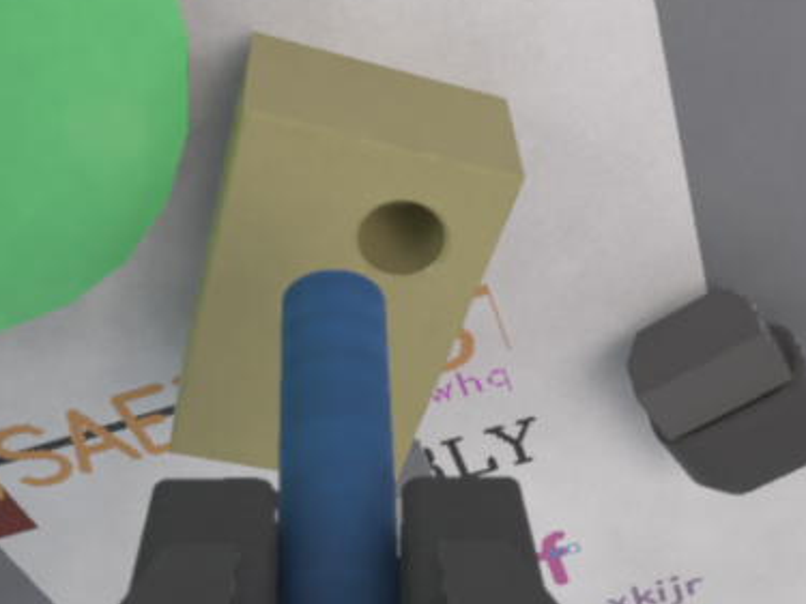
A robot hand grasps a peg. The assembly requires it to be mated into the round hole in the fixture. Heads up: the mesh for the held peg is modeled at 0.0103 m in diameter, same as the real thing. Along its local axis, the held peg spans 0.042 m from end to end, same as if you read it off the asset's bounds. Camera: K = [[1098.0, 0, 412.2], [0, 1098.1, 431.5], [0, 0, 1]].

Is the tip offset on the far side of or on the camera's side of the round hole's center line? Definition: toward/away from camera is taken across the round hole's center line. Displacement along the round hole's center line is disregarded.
Camera's side

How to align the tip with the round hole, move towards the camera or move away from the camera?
Away

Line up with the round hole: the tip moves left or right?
Right

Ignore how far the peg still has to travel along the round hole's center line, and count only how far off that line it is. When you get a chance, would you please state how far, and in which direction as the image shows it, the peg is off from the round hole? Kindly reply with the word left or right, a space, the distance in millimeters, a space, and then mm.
left 7.7 mm

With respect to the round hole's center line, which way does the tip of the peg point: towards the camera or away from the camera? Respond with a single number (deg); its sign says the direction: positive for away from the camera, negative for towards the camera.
-11
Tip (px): (333, 305)
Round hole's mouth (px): (401, 242)
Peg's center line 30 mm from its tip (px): (338, 577)
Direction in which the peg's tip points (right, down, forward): [-0.05, -0.82, 0.56]
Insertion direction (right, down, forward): [-0.05, -0.70, 0.72]
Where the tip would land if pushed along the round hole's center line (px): (333, 168)
